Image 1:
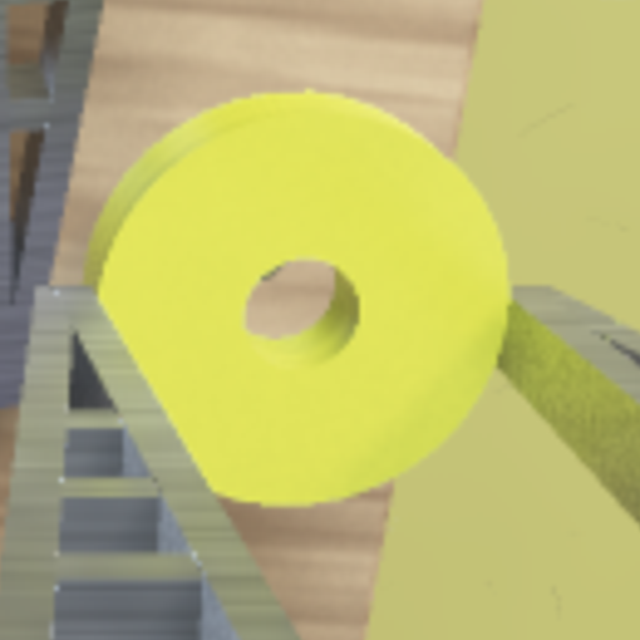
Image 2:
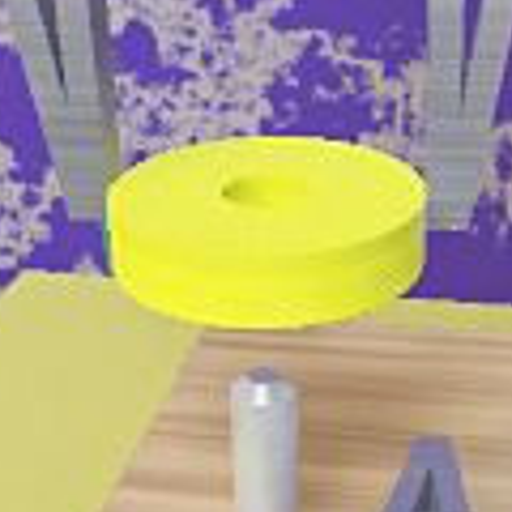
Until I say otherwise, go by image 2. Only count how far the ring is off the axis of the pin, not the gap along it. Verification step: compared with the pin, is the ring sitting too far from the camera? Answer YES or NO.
NO
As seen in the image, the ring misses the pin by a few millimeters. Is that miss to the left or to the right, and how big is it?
To the right, 0.9 mm
